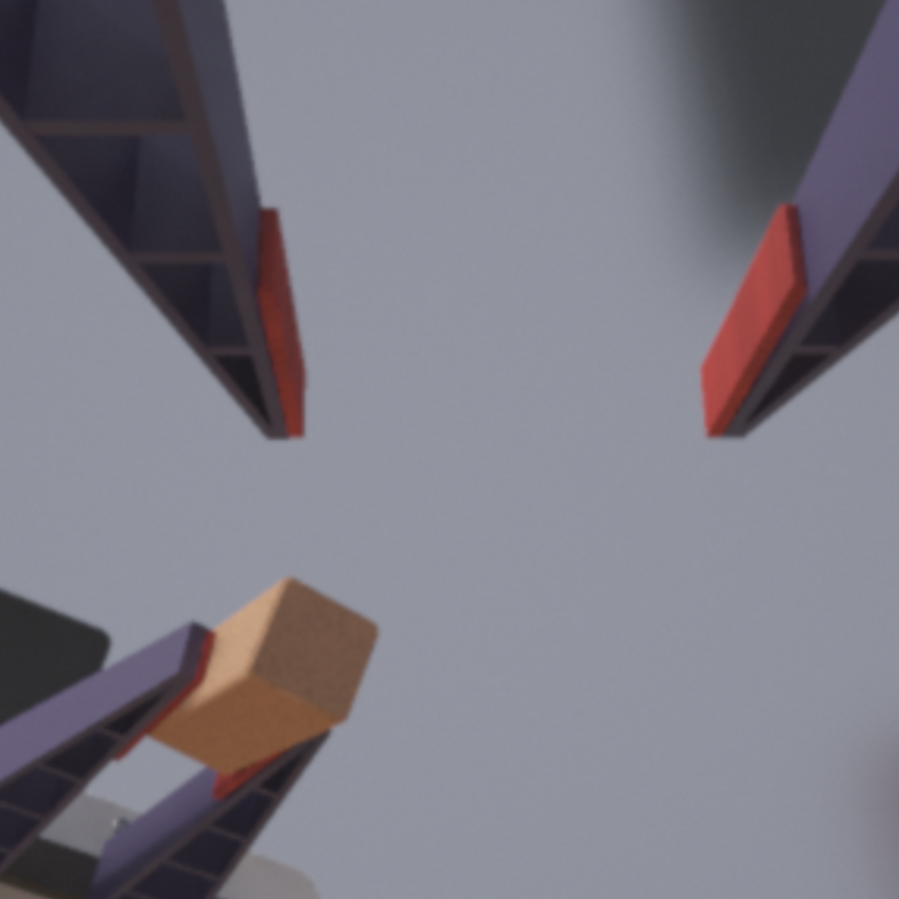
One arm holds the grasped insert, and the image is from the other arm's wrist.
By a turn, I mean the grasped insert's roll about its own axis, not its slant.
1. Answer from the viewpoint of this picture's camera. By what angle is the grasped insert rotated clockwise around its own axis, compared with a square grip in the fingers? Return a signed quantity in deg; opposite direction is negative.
+5.9
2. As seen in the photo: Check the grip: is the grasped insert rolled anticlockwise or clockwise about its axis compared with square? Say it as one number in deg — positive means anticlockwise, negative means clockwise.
-5.9
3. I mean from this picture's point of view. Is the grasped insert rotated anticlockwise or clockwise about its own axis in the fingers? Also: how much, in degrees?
5.9 degrees clockwise
